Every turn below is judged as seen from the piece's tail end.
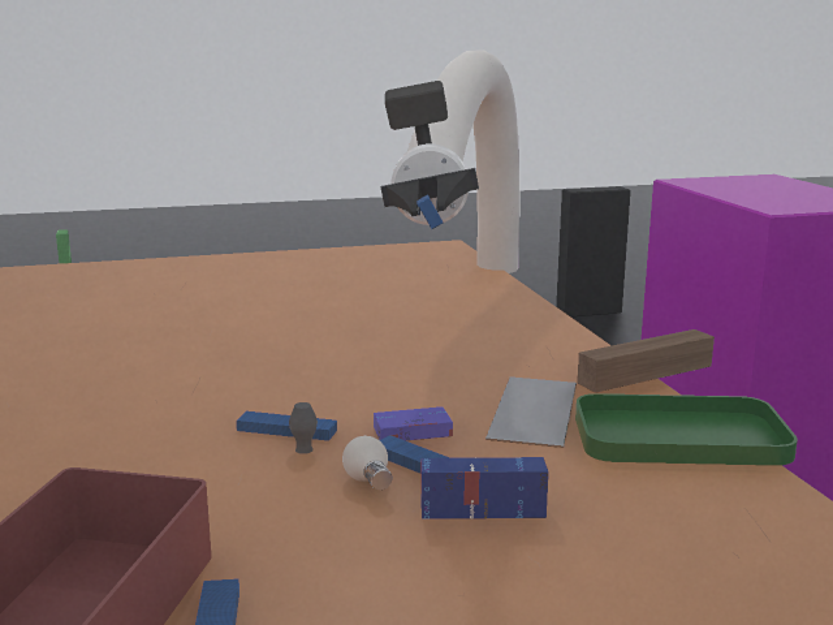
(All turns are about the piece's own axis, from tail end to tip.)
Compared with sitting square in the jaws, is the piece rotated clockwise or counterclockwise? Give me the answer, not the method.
clockwise
